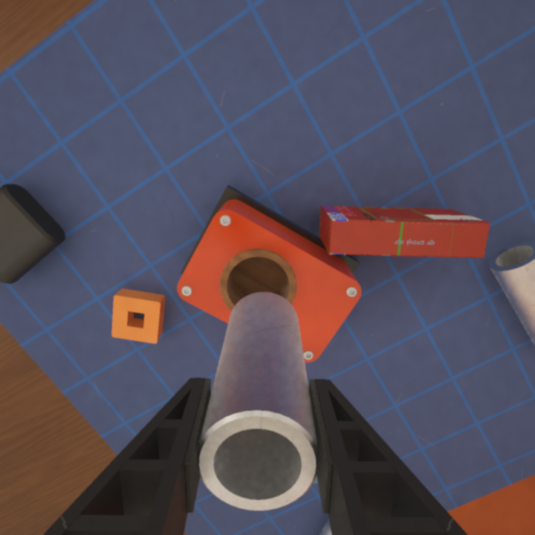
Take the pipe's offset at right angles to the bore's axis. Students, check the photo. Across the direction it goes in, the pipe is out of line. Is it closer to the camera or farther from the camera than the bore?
Farther
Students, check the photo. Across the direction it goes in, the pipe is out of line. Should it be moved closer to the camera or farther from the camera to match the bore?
Closer
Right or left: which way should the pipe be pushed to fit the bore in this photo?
It should be pushed to the left.
